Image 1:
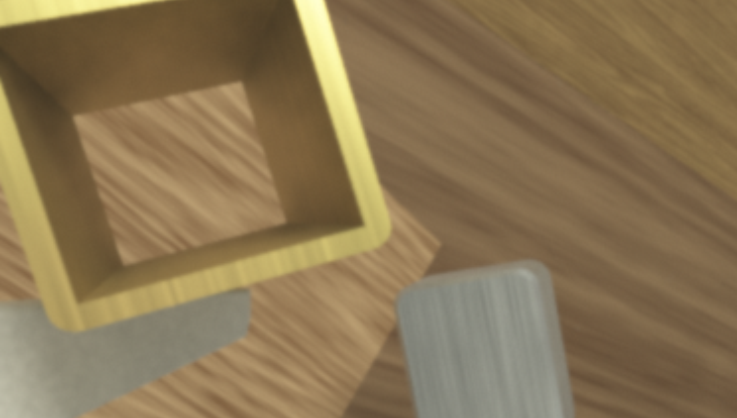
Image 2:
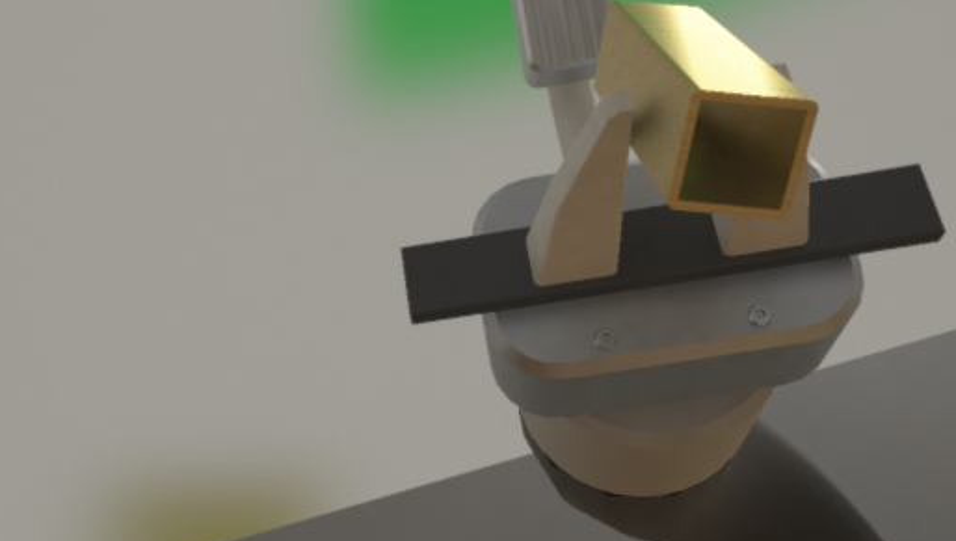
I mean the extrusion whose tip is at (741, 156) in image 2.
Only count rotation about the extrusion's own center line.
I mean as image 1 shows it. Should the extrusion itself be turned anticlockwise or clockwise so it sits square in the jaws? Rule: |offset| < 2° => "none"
clockwise
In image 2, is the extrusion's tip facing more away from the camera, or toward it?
toward
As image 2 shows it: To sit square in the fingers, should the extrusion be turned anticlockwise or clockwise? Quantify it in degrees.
16° anticlockwise
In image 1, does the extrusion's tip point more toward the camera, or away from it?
away
